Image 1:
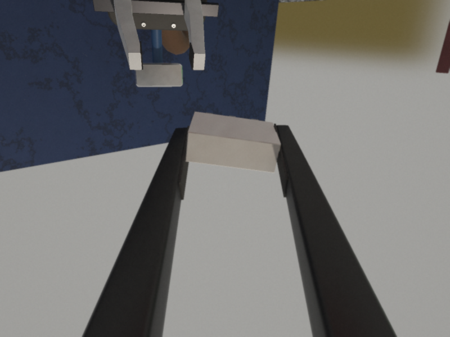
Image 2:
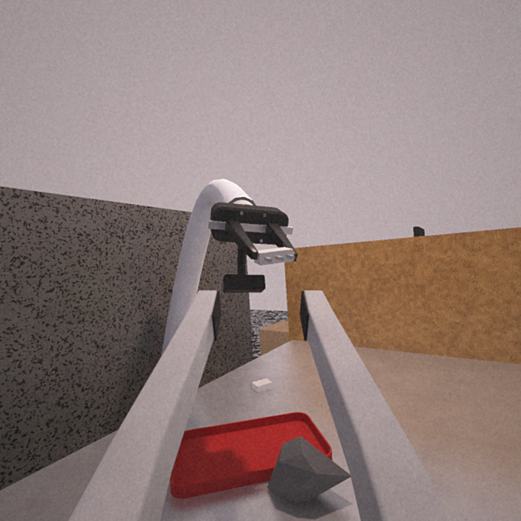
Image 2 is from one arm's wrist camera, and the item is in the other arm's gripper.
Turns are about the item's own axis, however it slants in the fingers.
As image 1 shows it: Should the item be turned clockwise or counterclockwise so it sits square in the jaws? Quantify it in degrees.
counterclockwise, 10°
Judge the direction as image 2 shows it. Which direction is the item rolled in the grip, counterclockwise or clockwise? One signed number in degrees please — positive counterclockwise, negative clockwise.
10
